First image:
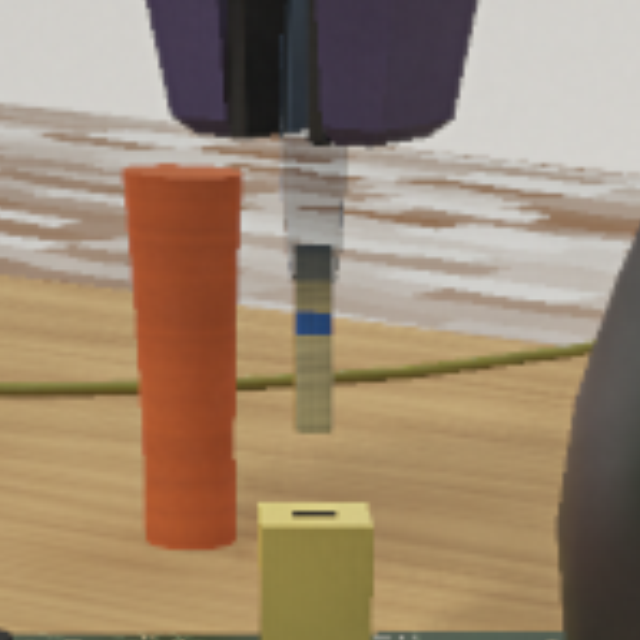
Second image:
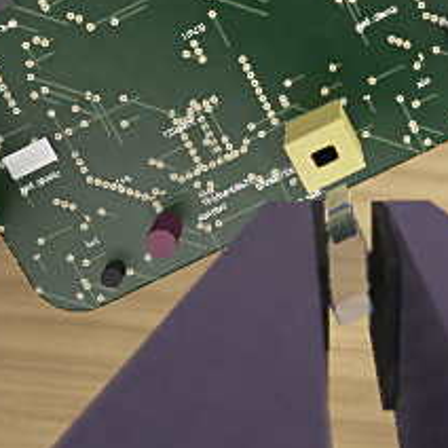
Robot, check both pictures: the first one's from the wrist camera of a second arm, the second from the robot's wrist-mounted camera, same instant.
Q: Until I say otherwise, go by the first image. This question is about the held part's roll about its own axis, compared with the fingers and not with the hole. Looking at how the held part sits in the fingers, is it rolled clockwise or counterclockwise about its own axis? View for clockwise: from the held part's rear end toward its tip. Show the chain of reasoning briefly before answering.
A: Across its tip, its midline runs from [294, 430] to [331, 430]
Square in the fingers, that would run from [296, 428] to [330, 432]
So it's rolled about 27° counterclockwise
Answer: counterclockwise

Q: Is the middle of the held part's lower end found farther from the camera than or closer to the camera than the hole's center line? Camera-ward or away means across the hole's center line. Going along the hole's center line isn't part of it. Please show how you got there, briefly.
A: The first image: tip at [313, 430], hole at [314, 514]
The second image: tip at [338, 193], hole at [325, 156]
Let g be the gap along the axis, d the offset away from the first image's camera, and s the offset to the right in the first image
s ≈ -0.1 mm
In the first image it looks 7.9 mm out along the axis: 0.97 g + 0.25 d = 7.9
In the second image it looks 5.9 mm out along the axis: 0.28 g + 0.92 d + 0.29 s = 5.9
Solving: g = 7.0 mm, d = 4.3 mm
Answer: farther

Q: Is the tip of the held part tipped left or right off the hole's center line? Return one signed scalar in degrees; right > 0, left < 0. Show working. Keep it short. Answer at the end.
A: Tip at [313, 430]
20 mm back along its center line: [313, 214]
If it were straight, that would be at [313, 214]
The difference has a component of 0.0 px right
At about 10.93 px/mm, that's 0.0 / 10.93 = 0.0 mm
Its rear end leans asin(0.0 / 20) = 0° that way
Answer: 0
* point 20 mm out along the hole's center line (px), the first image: [314, 300]
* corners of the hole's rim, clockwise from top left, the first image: [292, 511], [335, 511], [337, 518], [294, 518]
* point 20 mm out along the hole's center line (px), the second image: [328, 195]
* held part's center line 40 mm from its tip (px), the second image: [352, 306]
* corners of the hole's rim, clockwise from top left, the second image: [310, 154], [332, 143], [339, 158], [317, 168]
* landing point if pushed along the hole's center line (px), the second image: [336, 179]
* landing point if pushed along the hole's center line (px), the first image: [313, 503]
